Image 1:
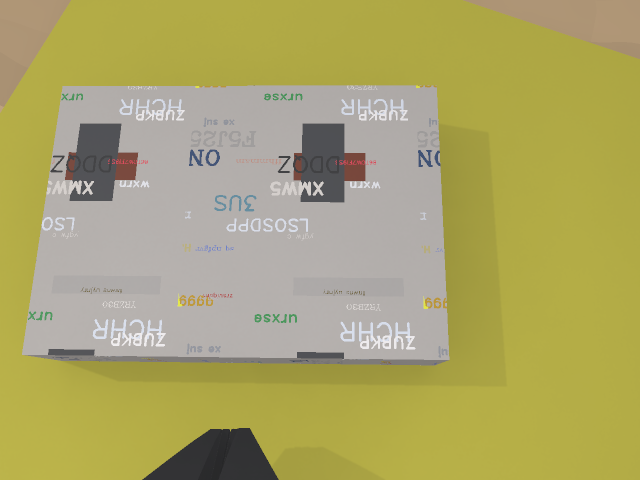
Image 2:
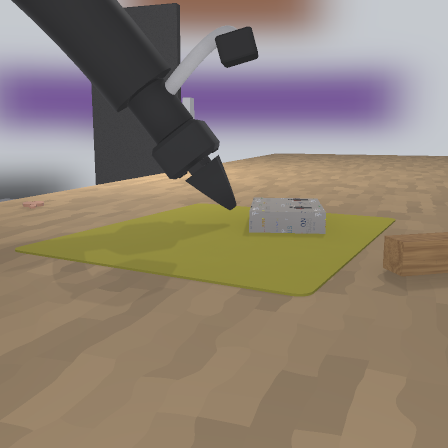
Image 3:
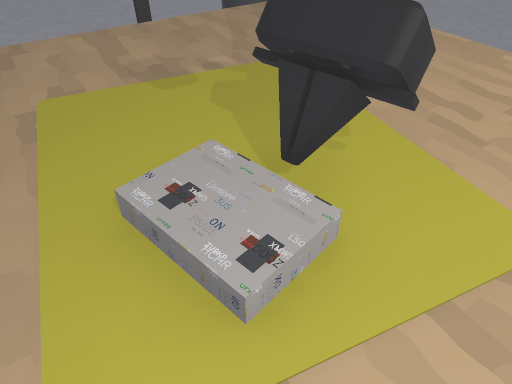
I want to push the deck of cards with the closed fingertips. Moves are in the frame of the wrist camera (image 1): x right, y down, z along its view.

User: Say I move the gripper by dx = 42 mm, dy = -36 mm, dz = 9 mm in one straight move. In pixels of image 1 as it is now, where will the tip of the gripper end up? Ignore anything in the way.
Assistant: [415, 277]

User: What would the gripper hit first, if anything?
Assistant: The deck of cards

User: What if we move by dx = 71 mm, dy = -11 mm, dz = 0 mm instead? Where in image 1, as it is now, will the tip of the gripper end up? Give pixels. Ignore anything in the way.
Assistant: [553, 390]

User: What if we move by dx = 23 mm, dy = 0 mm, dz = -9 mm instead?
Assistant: [335, 455]

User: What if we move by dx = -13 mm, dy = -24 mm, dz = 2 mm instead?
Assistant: [175, 331]
